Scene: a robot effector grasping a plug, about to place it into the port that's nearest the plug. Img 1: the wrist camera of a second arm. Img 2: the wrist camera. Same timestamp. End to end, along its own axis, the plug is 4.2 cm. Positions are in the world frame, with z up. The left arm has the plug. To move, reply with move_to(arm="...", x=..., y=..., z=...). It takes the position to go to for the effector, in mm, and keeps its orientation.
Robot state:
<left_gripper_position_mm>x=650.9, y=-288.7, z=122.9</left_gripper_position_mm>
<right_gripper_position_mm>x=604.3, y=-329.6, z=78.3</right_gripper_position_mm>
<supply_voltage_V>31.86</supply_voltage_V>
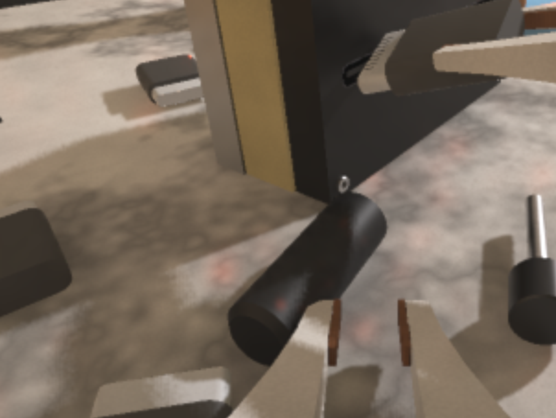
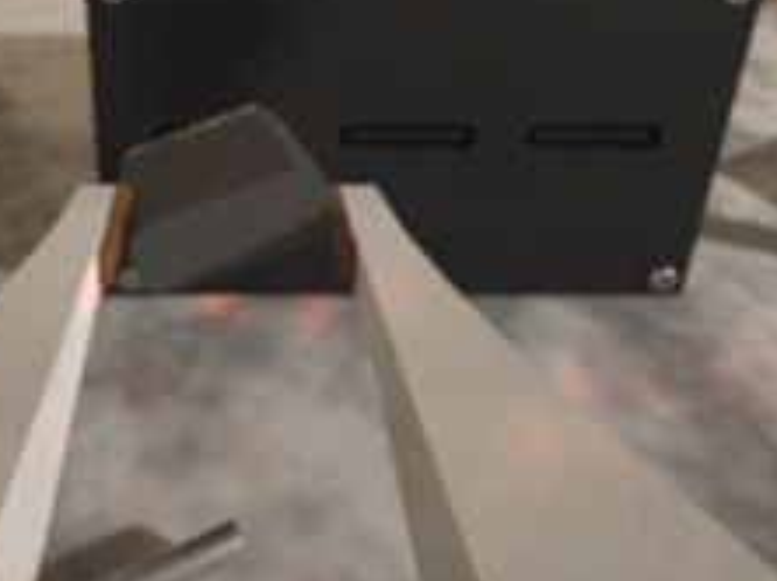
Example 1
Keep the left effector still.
move_to(arm="left", x=650.9, y=-288.7, z=122.9)
